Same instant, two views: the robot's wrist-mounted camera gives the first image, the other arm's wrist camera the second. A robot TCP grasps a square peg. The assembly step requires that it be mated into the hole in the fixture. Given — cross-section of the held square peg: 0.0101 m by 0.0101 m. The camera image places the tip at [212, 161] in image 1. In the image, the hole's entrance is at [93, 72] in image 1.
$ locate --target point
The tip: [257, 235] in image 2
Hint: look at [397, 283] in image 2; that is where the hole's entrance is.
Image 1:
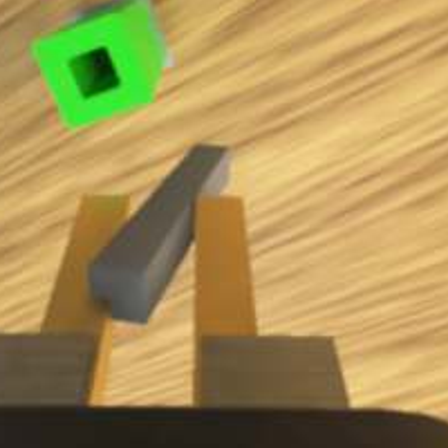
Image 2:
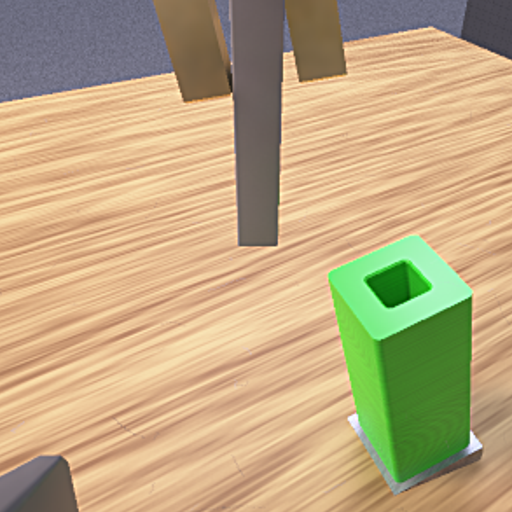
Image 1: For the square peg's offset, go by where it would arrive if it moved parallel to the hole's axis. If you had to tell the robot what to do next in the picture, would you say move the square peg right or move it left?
I'd say move it left.
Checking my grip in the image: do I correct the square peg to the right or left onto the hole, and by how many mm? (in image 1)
Left, 37.7 mm
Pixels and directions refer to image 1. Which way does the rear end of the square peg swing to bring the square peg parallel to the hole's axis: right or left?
Right
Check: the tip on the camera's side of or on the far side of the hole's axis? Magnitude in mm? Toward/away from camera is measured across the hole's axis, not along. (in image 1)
Far side, 14.7 mm
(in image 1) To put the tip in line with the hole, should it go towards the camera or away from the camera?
Towards
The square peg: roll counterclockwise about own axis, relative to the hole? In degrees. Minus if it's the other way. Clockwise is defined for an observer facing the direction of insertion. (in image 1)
-21
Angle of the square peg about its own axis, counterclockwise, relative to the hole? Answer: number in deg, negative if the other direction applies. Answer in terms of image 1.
-21
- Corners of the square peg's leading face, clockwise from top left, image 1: [197, 145], [228, 147], [227, 178], [196, 175]
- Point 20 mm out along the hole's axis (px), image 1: [79, 88]
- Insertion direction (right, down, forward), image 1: [0.00, -0.31, 0.95]
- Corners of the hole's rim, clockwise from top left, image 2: [363, 278], [406, 259], [432, 287], [388, 308]
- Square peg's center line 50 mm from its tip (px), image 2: [257, 44]
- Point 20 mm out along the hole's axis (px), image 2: [390, 215]
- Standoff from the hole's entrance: 1.2 mm
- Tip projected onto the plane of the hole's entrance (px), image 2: [258, 238]
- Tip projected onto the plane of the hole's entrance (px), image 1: [212, 160]
